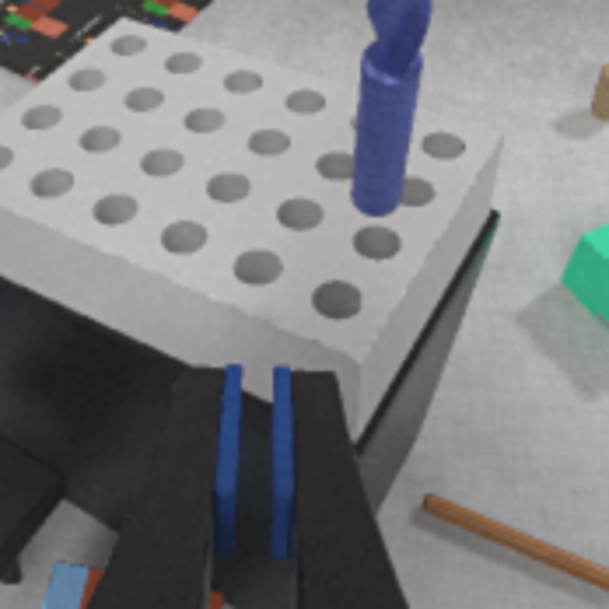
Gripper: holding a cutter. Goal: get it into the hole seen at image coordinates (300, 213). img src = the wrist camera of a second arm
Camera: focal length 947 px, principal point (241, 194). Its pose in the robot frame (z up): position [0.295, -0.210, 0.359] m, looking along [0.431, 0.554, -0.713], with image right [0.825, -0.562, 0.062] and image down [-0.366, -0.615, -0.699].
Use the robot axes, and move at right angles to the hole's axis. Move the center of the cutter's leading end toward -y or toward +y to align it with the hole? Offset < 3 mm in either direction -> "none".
+y
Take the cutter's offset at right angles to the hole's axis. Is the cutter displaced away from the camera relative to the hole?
No
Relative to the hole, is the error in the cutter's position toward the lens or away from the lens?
Toward the lens
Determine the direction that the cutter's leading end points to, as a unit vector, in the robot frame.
[0.20, 0.10, -0.97]
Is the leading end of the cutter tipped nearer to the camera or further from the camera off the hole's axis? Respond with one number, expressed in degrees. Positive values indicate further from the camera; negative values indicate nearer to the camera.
15
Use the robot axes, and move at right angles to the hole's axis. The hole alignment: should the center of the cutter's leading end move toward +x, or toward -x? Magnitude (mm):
-x, 5 mm
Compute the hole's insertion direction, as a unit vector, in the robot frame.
[0.05, -0.11, -0.99]
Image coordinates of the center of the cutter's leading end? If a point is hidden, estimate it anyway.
(375, 198)
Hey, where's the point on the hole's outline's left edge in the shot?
(276, 212)
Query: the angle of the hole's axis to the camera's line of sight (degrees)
47°
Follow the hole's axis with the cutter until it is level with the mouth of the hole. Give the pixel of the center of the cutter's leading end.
(371, 254)
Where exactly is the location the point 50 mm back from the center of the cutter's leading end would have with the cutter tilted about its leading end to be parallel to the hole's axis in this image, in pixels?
(389, 8)
